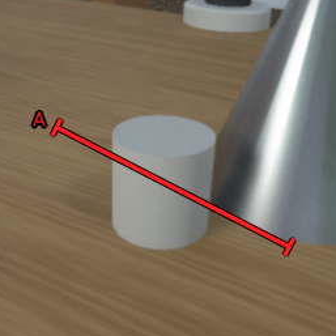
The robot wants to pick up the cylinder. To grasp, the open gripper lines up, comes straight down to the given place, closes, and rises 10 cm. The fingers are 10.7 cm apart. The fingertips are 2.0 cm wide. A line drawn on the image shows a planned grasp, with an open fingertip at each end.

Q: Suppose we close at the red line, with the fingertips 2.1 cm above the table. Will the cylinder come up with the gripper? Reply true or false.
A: true
